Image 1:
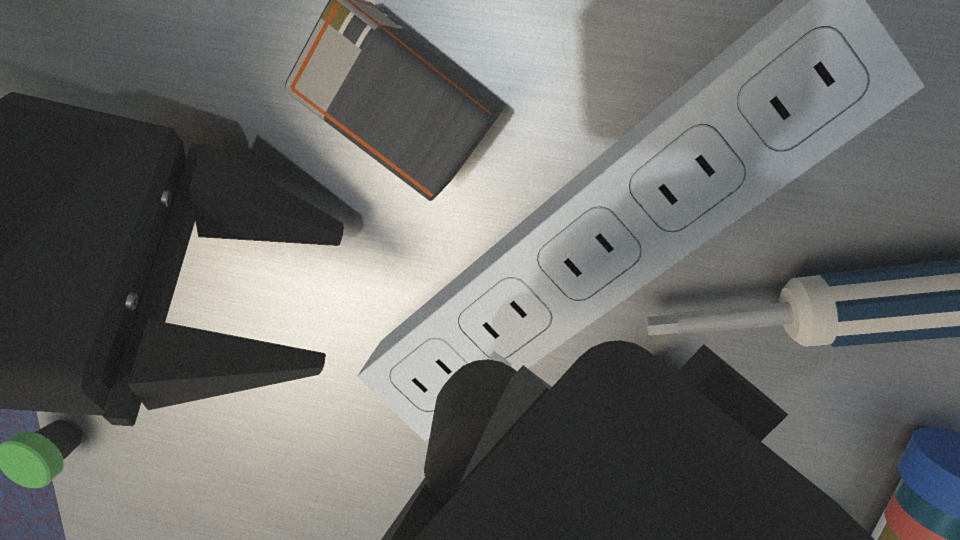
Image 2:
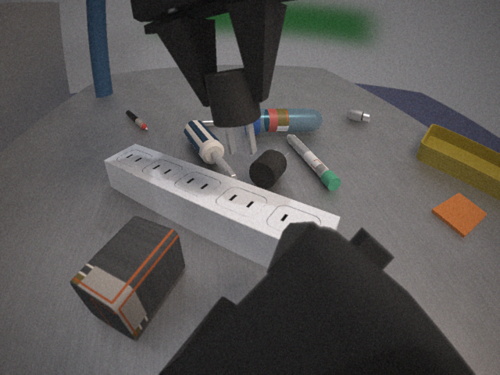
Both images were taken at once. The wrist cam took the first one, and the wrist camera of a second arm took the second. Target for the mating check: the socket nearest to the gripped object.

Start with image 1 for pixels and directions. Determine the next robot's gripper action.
Swing the gripped object's rear end 6.7 degrees to the left and 9.8 degrees further from the camera, pivoting on its leading end. Roll it 8.5 degrees clockwise, as seen from its rear end. Shift the gripped object 1.3 mm to the right and 0.6 mm nearer to the camera. Then guide it straight in.
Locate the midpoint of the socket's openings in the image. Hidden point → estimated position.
[504, 320]
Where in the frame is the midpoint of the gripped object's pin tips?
[486, 374]
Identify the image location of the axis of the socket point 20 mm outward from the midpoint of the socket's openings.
[497, 349]
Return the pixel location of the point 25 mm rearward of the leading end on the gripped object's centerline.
[488, 419]
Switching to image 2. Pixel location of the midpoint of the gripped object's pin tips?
[243, 153]
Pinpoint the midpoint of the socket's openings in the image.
[241, 200]
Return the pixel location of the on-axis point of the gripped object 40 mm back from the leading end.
[231, 82]
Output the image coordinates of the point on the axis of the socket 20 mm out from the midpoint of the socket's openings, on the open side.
[241, 173]
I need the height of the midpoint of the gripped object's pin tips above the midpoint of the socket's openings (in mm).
34.1 mm
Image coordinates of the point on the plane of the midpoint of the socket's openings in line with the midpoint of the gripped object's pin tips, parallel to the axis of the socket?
[242, 202]
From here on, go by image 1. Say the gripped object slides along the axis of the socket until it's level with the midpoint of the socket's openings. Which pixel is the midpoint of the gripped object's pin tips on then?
[500, 320]
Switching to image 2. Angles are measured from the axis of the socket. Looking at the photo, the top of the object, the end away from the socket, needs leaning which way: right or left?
right
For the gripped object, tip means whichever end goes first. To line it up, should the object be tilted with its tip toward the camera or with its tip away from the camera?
Tilt it 6.2° with its tip away from the camera.
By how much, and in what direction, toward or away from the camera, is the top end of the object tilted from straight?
6.2° away from the camera
